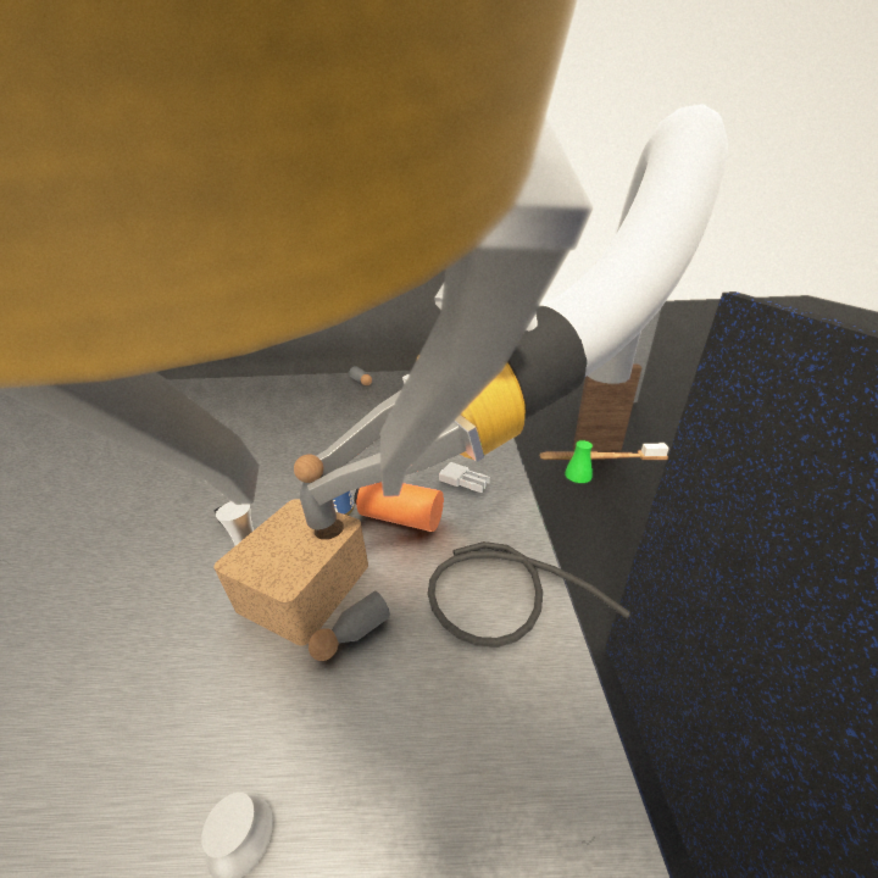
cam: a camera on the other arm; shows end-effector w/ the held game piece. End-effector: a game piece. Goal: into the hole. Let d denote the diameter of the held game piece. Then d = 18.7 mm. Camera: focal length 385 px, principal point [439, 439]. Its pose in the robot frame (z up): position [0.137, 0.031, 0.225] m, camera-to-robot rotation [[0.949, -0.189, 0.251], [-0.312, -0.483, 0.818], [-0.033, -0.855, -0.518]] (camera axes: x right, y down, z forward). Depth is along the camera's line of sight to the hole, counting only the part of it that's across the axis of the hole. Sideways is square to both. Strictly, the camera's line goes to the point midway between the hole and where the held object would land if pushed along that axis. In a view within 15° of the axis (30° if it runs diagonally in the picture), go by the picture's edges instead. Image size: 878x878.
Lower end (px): [321, 519]
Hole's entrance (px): [329, 528]
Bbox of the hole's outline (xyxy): [314, 518, 344, 539]
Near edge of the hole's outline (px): [331, 538]
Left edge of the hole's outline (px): [314, 533]
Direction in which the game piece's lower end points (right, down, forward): [0.03, 0.85, 0.52]
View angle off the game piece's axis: 49.9°
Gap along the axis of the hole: 13 mm
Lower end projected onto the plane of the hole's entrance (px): [325, 534]
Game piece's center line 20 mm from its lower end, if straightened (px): [315, 495]
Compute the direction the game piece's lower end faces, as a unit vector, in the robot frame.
[0.00, 0.00, -1.00]
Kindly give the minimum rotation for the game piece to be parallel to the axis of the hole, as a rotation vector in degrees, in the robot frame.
[0, 0, 0]
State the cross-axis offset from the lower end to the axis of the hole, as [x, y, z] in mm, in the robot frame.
[2.6, 4.9, 0.0]
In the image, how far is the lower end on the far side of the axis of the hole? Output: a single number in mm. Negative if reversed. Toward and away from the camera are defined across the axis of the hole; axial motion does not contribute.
-5
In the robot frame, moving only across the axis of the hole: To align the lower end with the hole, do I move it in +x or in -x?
+x
